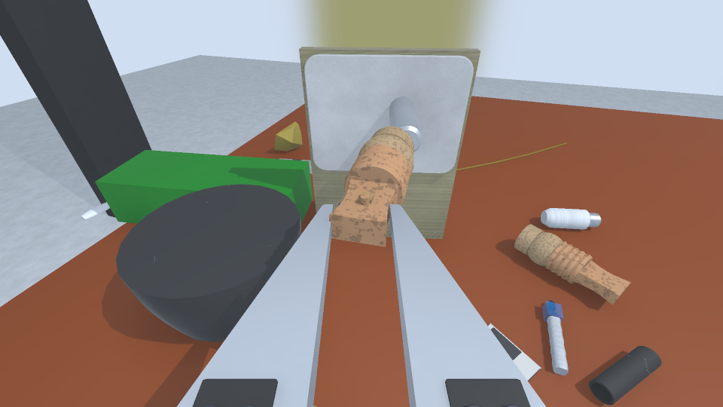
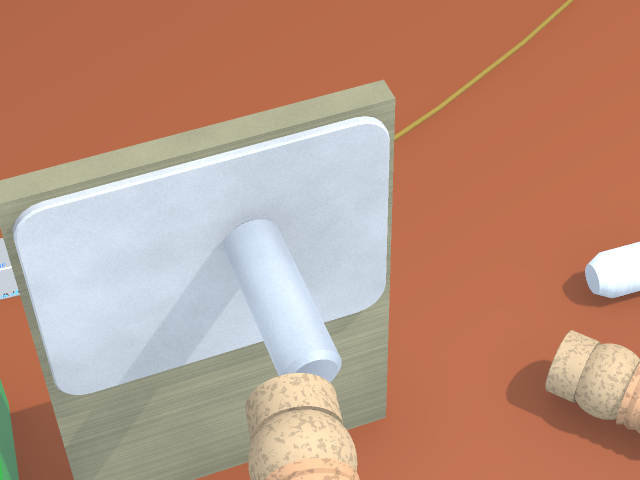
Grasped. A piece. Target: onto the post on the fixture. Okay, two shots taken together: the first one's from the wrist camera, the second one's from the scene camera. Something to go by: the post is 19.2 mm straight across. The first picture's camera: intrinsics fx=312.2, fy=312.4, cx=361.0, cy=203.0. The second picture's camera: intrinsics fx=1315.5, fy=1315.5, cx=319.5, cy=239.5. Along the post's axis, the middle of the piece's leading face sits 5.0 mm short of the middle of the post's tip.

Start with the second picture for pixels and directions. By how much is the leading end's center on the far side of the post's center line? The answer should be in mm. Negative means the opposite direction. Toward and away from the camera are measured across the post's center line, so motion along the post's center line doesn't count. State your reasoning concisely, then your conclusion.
The second picture: leading end at [291, 402], post at [314, 376]
The first picture: leading end at [391, 148], post at [406, 141]
Let g be the gap along the axis, d the offset away from the second picture's camera, and s the offset to the right in the second picture
s ≈ -9.4 mm
In the second picture it looks 4.0 mm out along the axis: 0.83 g + 0.56 d + 0.01 s = 4.0
In the first picture it looks 2.1 mm out along the axis: 0.42 g + 0.91 d + 0.01 s = 2.1
Solving: g = 4.8 mm, d = 0.2 mm
Final answer: 0.2

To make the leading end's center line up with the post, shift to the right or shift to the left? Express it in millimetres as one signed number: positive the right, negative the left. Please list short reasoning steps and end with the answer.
Leading end at [291, 402], post at [314, 376]
Gap along the axis ≈ 5.0 mm
Pushed straight on, it lands at [285, 389]
Its miss has a component of 31.6 px to the left
Scale that way ≈ 3.35 px/mm
Offset = 31.6 / 3.35 = 9.4 mm
Final answer: 9.4

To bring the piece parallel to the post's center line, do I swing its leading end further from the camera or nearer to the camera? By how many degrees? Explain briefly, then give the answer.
If it were straight, the piece would be seen about 56° from end-on
It's seen about 52° from end-on
Its tail end leans 56 - 52 = 4° nearer to the camera, so its leading end points further from the camera
Final answer: 4 degrees nearer

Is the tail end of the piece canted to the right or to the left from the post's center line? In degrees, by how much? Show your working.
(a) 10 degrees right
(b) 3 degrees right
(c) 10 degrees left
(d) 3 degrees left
Leading end at [291, 402]
20 mm back along its center line: [301, 456]
If it were straight, that would be at [314, 455]
The difference has a component of 11.9 px to the left
At about 3.5 px/mm, that's 11.9 / 3.5 = 3.4 mm
Its tail end leans asin(3.4 / 20) = 10° that way, so its leading end points to the right
Final answer: c

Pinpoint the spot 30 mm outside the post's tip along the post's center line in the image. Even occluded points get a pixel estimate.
[350, 455]

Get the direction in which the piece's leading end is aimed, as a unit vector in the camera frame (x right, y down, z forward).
[-0.17, -0.69, 0.70]

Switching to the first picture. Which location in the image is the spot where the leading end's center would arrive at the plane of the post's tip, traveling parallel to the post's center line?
[391, 144]

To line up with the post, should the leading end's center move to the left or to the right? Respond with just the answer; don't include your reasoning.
Right
